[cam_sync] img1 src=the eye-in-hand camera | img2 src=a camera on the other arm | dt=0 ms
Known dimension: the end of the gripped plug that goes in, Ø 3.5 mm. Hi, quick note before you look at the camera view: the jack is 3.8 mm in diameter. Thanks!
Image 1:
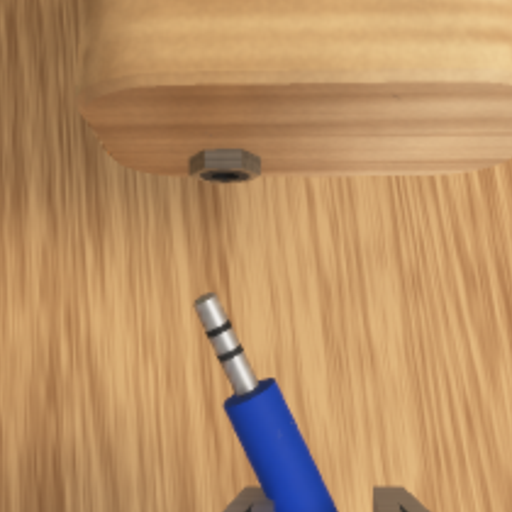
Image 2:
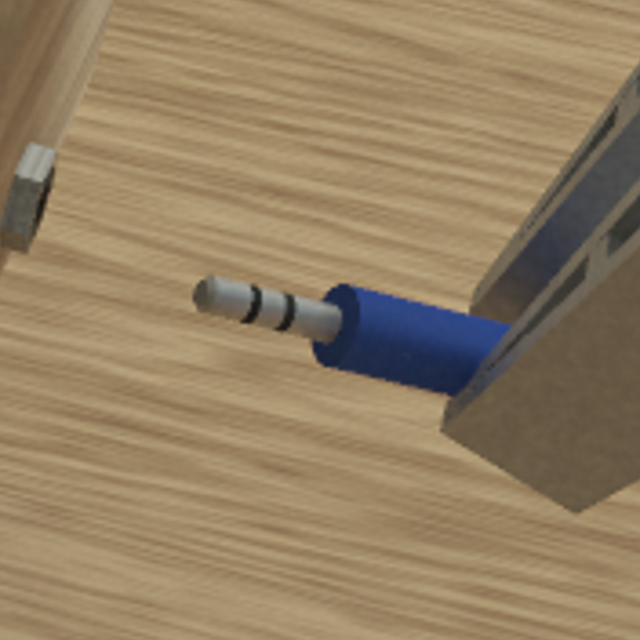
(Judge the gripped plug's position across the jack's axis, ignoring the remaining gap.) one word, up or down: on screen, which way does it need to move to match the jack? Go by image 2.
up

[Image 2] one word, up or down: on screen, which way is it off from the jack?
down

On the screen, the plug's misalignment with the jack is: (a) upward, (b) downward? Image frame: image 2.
(b) downward

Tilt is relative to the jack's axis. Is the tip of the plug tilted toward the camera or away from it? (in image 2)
toward

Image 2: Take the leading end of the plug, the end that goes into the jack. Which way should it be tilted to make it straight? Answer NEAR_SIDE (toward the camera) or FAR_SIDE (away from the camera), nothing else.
FAR_SIDE

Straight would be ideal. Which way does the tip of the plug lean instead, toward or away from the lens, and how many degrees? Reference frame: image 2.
Toward the lens, 30°

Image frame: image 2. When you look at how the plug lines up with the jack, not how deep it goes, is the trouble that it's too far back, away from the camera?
No

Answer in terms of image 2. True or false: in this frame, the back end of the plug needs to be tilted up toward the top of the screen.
False
